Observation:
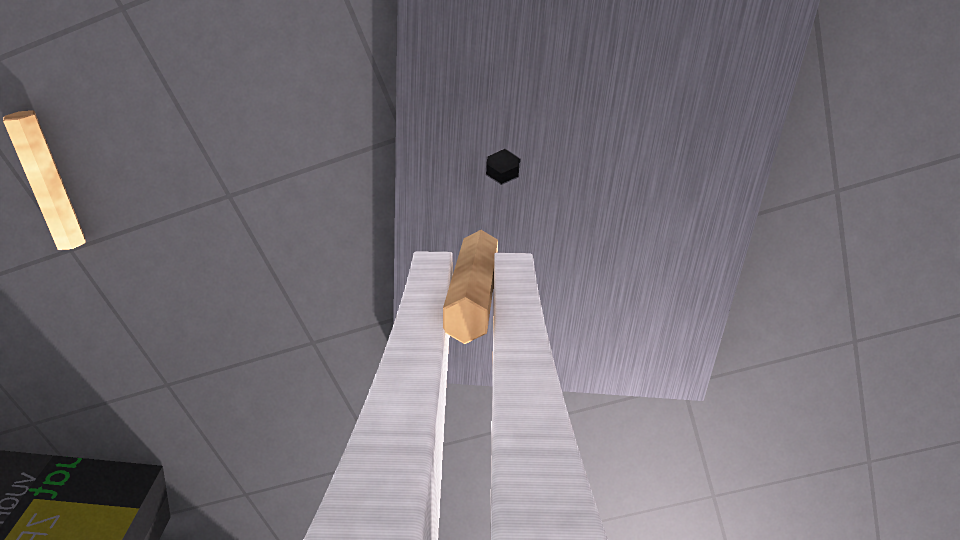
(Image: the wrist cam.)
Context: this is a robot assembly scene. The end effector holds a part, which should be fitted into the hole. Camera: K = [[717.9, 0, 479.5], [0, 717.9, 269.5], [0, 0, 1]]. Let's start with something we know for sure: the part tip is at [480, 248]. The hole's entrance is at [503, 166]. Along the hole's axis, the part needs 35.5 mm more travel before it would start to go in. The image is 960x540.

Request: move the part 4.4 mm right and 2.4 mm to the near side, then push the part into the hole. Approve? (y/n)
No. Tilt the part's tail end 3 deg right and 10 deg to the far side, pivoting on its tip. Roll it 4 deg clockwise, as seen from its tail end. Then make that move, and guide it straight in.
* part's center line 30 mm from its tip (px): [467, 309]
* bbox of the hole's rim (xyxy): [486, 149, 519, 183]
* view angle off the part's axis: 19 deg
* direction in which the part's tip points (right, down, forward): [0.07, -0.34, 0.94]
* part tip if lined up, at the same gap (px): [504, 237]
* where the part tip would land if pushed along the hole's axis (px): [483, 176]
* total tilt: 10 deg
